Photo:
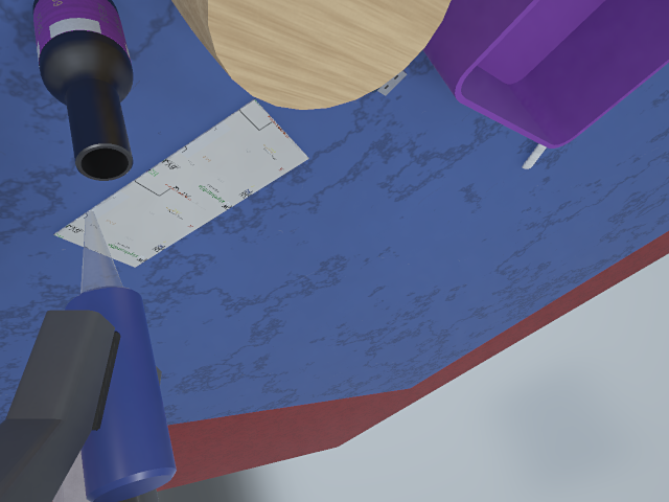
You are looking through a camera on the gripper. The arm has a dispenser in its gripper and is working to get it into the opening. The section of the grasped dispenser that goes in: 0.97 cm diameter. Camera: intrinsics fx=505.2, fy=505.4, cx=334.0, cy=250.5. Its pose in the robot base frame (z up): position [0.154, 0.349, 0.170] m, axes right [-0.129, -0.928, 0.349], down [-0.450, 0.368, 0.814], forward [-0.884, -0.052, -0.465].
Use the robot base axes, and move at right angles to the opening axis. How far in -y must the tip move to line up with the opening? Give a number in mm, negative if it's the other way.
+3.7
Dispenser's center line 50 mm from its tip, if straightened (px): [121, 410]

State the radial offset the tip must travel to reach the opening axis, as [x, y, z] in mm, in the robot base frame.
[-5.1, -3.7, 0.0]
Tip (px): [90, 213]

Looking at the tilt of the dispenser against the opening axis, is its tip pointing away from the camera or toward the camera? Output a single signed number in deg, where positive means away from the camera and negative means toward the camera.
0

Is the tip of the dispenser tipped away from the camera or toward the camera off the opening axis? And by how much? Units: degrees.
0°
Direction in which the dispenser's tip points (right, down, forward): [-0.35, -0.81, 0.47]
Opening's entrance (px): [105, 163]
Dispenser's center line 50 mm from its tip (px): [121, 410]

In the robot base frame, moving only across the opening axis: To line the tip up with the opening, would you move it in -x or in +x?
-x

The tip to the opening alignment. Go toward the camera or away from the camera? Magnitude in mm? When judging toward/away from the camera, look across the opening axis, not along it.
Away, 3.2 mm

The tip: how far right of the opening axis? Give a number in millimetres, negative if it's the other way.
-5.5

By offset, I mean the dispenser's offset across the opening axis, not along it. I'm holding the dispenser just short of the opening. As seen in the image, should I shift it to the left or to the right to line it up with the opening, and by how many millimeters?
To the right, 5.5 mm

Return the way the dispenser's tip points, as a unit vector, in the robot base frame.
[0.00, 0.00, -1.00]
